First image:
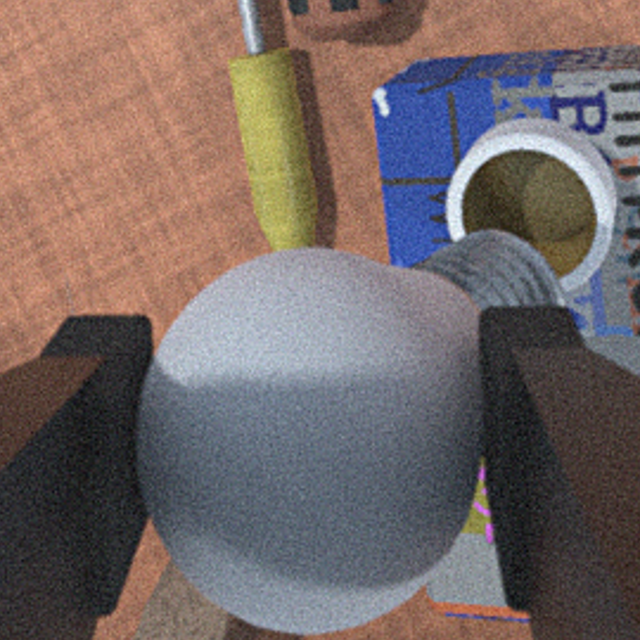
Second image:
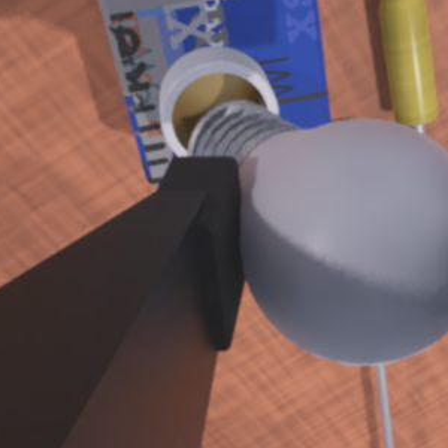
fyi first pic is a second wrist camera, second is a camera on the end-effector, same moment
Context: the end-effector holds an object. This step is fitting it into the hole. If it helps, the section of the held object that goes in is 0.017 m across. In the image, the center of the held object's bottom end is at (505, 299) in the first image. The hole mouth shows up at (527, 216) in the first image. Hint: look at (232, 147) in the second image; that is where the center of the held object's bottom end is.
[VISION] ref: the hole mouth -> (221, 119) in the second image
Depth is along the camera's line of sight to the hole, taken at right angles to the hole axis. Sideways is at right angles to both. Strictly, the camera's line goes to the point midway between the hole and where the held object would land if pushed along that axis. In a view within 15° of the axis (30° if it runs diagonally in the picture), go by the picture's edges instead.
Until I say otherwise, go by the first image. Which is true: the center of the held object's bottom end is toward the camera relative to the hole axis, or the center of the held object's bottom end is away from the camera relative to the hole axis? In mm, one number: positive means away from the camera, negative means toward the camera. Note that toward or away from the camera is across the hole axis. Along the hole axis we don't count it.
3.3
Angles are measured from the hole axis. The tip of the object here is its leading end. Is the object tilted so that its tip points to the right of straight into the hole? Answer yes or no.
yes
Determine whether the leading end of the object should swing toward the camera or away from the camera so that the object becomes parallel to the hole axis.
Away
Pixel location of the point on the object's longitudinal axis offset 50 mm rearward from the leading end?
(205, 496)
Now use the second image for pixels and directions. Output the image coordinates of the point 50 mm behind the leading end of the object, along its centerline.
(432, 292)
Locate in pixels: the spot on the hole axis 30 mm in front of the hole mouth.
(239, 191)
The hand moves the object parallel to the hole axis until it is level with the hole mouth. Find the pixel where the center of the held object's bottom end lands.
(220, 102)
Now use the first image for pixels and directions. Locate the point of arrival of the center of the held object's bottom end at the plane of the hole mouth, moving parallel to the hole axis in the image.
(527, 241)
